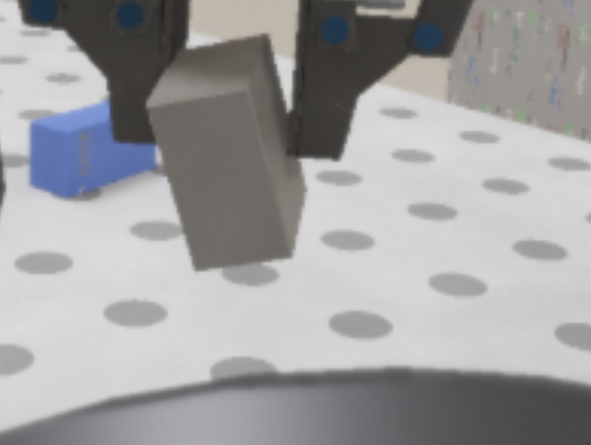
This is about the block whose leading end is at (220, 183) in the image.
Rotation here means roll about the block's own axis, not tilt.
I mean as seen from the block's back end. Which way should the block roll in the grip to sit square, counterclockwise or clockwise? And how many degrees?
15° counterclockwise
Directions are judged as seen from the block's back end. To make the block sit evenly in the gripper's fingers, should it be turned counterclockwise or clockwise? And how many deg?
15° counterclockwise
